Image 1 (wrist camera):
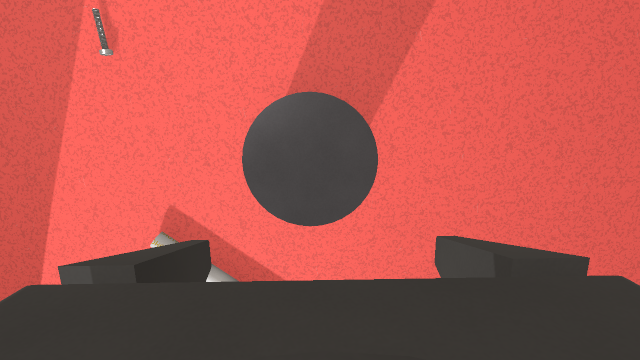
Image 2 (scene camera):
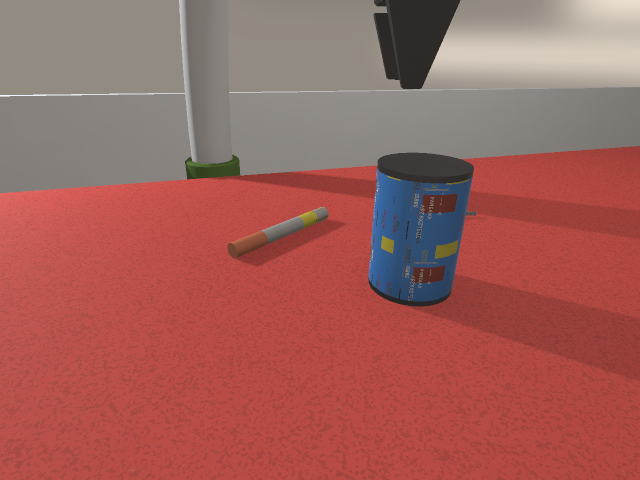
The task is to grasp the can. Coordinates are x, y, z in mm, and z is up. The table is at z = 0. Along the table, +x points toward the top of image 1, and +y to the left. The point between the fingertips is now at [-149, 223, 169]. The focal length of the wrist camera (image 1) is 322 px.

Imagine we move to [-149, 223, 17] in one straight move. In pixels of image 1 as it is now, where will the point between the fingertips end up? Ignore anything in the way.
[321, 173]

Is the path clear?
No.
